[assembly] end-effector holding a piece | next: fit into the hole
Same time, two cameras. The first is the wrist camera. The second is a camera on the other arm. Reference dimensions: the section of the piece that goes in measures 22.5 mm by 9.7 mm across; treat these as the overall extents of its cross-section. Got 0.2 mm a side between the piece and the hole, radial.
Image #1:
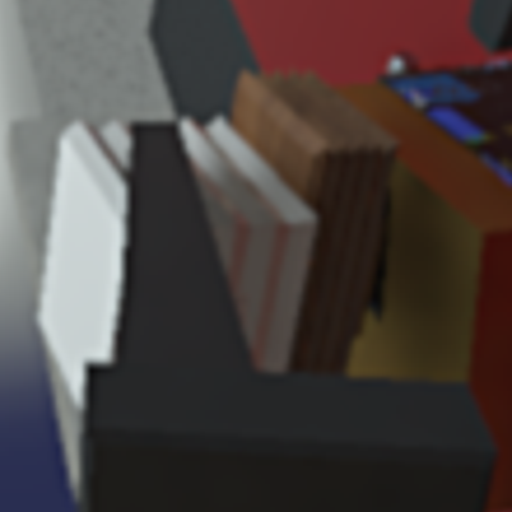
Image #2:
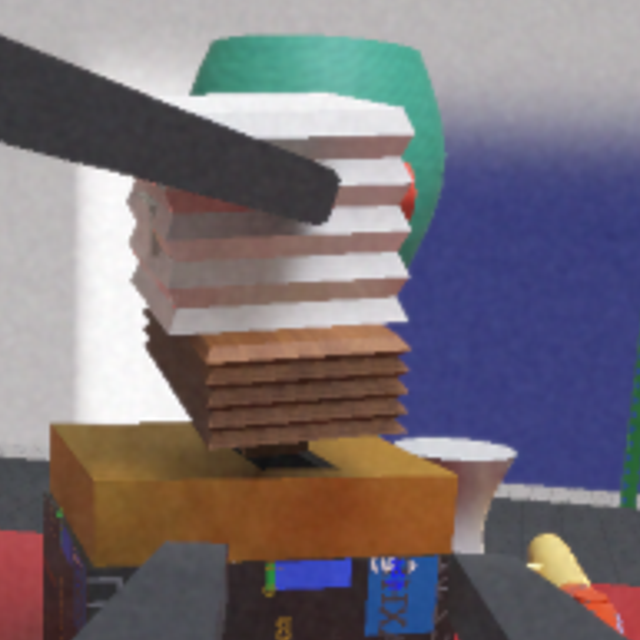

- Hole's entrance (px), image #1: (369, 239)
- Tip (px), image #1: (359, 263)
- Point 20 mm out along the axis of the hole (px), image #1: (254, 254)
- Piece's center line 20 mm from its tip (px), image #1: (249, 270)
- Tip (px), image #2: (259, 433)
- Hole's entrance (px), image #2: (276, 453)
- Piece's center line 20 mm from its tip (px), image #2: (258, 305)
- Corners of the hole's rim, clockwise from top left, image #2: (226, 440), (285, 440), (331, 467), (266, 468)
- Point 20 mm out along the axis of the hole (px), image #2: (282, 322)
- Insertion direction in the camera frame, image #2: [-0.05, 0.97, 0.25]
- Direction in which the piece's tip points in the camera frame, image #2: [0.00, 0.92, 0.39]
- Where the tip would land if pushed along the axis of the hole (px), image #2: (258, 450)
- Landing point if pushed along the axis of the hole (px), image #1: (374, 261)
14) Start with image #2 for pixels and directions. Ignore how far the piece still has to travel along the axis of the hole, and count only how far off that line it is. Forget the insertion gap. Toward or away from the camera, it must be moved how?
Toward the camera
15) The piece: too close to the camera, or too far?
Too far
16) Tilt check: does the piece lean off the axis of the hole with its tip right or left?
Right
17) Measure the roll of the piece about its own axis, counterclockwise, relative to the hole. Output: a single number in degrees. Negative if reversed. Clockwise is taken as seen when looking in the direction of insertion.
-3
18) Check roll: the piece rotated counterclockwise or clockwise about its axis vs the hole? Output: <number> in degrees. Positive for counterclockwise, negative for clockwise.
-3
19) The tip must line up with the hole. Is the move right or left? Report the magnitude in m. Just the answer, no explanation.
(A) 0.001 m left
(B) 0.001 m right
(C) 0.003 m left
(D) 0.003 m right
D
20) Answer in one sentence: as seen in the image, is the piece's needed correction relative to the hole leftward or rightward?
Its needed correction is rightward.
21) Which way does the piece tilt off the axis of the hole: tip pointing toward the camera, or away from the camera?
Away
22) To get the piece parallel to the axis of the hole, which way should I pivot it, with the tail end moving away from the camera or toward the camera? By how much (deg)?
8 degrees away
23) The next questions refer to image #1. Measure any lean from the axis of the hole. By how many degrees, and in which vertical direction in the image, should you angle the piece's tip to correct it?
3° up
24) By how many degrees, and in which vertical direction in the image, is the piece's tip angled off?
3° down
